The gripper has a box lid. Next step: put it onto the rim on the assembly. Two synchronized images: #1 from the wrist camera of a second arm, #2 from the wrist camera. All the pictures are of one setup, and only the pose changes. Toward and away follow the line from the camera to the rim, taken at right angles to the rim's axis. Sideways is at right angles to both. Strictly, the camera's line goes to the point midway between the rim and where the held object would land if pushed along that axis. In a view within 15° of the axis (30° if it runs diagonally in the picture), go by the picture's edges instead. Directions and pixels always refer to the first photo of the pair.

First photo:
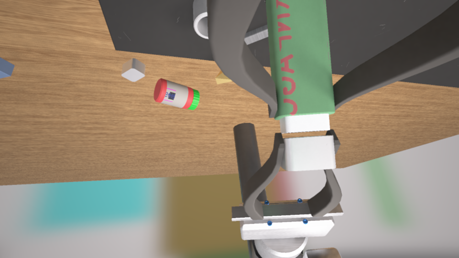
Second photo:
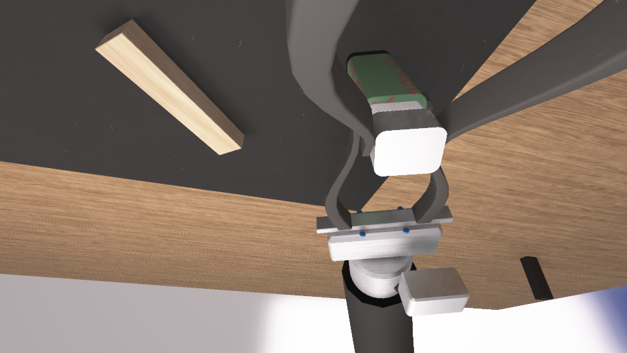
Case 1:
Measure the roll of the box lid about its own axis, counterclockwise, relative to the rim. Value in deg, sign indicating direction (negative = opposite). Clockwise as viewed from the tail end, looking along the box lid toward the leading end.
0
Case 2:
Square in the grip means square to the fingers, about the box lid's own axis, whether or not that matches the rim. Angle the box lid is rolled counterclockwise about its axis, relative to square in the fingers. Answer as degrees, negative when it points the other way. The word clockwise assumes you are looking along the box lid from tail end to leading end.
0
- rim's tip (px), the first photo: (303, 131)

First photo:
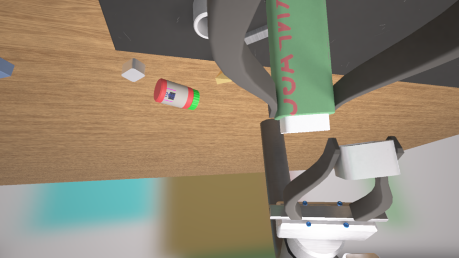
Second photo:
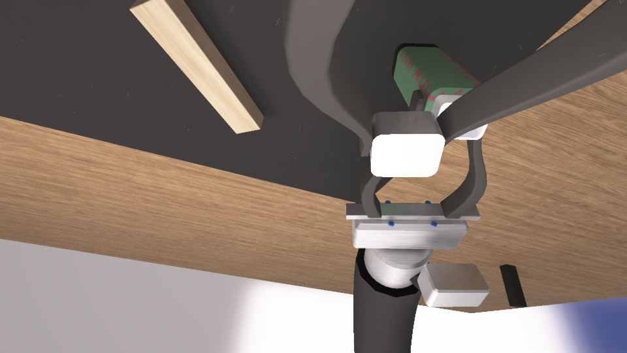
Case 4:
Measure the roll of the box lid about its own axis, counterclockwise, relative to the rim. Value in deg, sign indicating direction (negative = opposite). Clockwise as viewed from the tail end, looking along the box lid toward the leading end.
6
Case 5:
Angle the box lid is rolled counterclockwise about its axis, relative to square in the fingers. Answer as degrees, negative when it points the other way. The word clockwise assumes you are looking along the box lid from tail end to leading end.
0
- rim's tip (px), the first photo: (303, 131)

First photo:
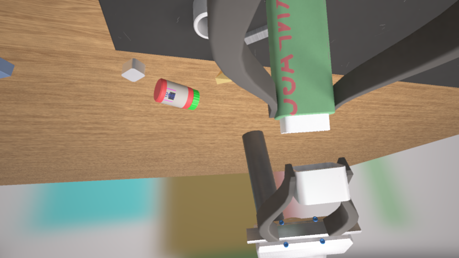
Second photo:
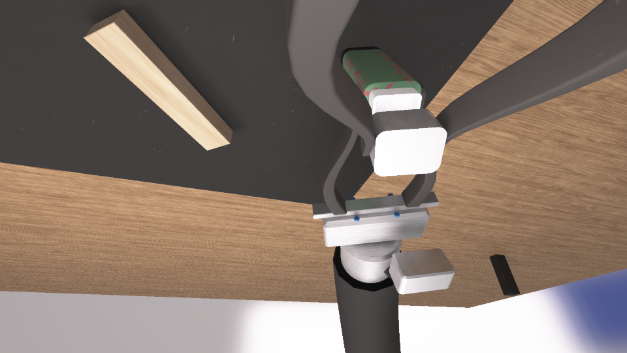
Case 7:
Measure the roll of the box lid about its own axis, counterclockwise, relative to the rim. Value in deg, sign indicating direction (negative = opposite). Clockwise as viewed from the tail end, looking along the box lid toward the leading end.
3
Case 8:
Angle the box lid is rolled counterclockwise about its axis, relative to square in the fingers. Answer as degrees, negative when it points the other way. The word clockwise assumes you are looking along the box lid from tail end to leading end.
0
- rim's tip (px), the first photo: (303, 131)

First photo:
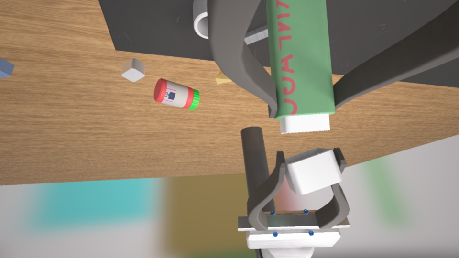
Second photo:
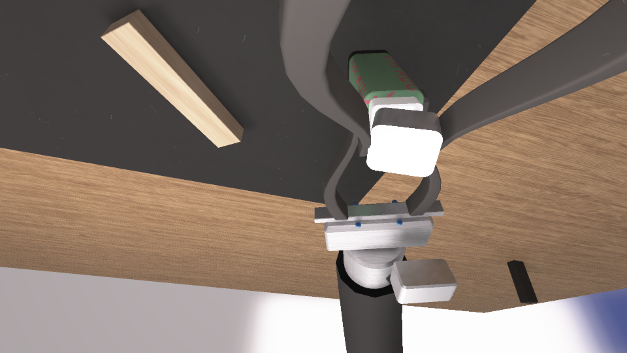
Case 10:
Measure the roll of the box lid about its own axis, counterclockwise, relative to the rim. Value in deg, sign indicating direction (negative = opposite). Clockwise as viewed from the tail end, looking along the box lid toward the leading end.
-2
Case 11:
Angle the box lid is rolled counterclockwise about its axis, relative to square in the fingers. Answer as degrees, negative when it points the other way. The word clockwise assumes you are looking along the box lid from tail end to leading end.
-5
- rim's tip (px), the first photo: (303, 131)

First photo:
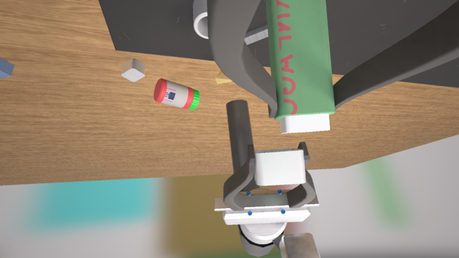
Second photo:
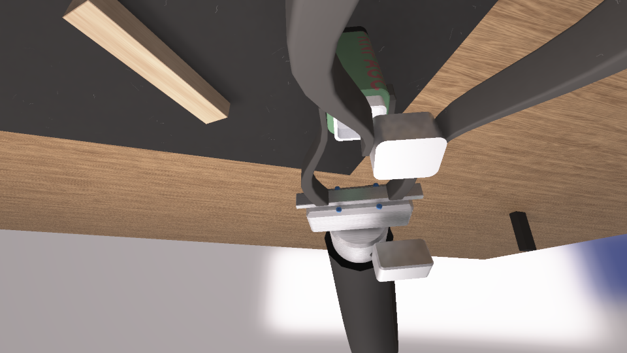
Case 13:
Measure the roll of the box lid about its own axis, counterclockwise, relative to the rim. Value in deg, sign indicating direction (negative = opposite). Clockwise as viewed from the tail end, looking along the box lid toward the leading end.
0
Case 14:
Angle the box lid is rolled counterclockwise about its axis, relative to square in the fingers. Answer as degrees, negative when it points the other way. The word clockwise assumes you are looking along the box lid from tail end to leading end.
0
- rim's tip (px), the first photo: (303, 131)
